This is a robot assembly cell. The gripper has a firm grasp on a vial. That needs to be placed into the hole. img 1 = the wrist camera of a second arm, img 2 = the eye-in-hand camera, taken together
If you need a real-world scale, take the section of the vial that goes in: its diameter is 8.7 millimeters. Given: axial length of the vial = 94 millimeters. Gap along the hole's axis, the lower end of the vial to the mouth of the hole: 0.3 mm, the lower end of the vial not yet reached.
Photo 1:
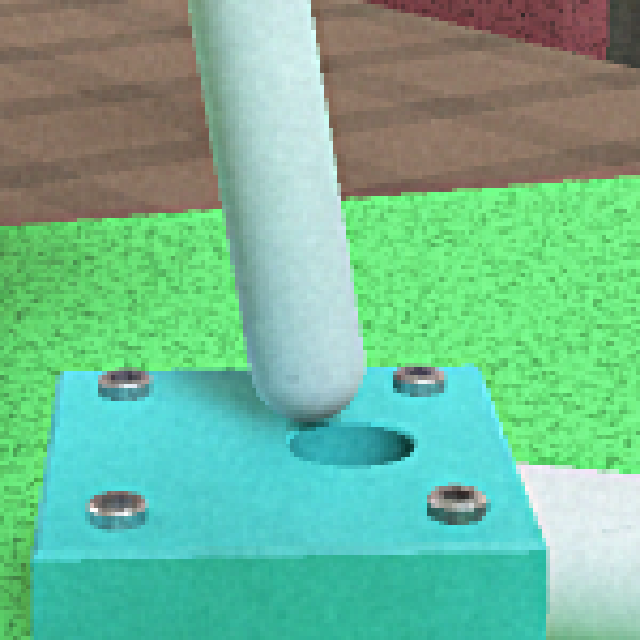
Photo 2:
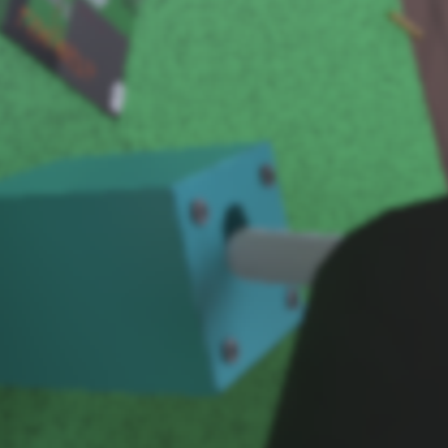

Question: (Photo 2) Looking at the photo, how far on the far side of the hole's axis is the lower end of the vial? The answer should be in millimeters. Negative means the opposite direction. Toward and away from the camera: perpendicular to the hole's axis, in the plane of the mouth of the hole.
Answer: -4.2

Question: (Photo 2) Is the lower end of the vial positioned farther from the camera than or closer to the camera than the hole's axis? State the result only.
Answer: closer

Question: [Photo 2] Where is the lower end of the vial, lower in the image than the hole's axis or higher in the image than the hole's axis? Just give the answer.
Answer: lower

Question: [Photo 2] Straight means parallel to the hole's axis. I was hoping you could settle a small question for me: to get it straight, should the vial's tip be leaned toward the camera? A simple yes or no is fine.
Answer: No

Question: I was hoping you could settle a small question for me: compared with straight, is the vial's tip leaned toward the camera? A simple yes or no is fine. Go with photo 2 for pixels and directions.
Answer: Yes

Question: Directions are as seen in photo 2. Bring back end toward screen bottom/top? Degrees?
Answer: Toward screen top, 8°

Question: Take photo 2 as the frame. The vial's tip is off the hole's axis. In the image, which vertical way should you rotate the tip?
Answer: Down
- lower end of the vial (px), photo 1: [315, 415]
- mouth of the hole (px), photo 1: [351, 442]
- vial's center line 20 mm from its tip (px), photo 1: [275, 167]
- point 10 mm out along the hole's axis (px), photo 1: [352, 312]
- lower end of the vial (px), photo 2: [228, 252]
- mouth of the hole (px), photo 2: [237, 230]
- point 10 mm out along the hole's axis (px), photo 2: [291, 227]
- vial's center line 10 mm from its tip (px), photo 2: [285, 258]
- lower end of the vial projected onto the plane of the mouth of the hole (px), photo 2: [226, 252]
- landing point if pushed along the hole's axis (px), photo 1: [315, 419]

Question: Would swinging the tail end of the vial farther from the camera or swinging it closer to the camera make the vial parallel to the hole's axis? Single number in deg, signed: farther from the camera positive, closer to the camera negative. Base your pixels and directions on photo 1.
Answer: 5

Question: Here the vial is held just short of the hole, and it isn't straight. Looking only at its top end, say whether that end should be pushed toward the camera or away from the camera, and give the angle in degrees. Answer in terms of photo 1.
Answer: Away from the camera, 5°
